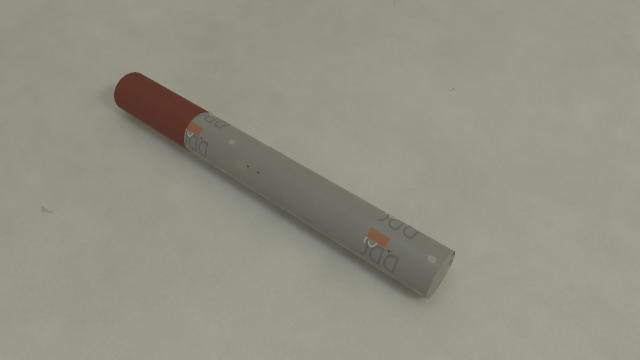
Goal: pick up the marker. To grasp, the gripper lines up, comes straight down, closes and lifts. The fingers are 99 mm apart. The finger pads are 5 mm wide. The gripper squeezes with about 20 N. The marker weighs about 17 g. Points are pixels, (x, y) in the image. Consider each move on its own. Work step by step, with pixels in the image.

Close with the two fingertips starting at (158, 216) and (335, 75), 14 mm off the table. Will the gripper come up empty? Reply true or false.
Way in: clear.
The fingers overlap it by 2 mm from their tips.
They meet a corner or a slope.
That's too steep for friction to hold.
Answer: true

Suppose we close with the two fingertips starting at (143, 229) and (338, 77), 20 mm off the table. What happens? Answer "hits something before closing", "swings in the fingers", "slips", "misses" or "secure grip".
Way in: clear.
Between the pads: nothing. They close 4 mm short of it.
Answer: misses

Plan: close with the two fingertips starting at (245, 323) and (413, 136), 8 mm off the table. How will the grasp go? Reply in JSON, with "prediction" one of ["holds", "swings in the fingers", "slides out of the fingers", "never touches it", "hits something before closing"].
Way in: clear.
The fingers overlap it by 8 mm from their tips.
Width at the pads: 15 mm
Once gripped, the pads press on it about 5° from head-on.
Weight: about 17 g
Center of mass: (260, 167), 35 mm horizontally from the middle of where it's gripped
The pads can hold that.
Answer: {"prediction": "holds"}

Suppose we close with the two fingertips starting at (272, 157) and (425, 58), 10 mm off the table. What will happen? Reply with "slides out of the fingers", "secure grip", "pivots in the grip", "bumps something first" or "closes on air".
Way in: a finger hits the marker at (264, 152).
Answer: bumps something first

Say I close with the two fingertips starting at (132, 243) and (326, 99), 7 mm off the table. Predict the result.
Way in: clear.
The fingers overlap it by 9 mm from their tips.
Width at the pads: 15 mm
Once gripped, the pads press on it head-on.
Weight: about 17 g
Center of mass: (260, 167), 8 mm horizontally from the middle of where it's gripped
The pads can hold that.
Answer: It's held firmly, and lifts cleanly.

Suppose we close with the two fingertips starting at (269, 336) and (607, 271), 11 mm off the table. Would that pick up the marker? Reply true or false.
Way in: clear.
Between the pads: nothing. They close 4 mm to the side of it.
Answer: false
